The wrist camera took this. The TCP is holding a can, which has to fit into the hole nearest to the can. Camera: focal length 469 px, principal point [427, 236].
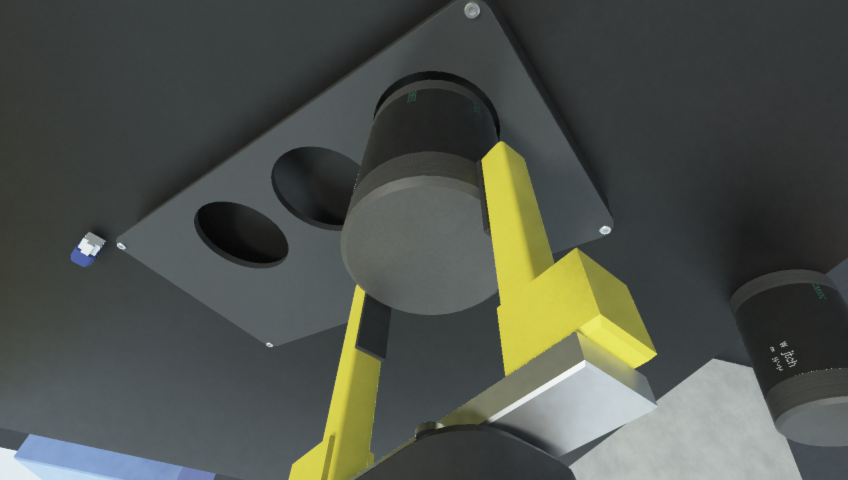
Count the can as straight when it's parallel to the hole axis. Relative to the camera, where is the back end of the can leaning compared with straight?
Toward the camera
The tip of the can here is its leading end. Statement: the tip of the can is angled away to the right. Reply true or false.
false
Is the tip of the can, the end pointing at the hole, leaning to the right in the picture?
No
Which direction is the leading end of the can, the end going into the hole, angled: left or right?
left
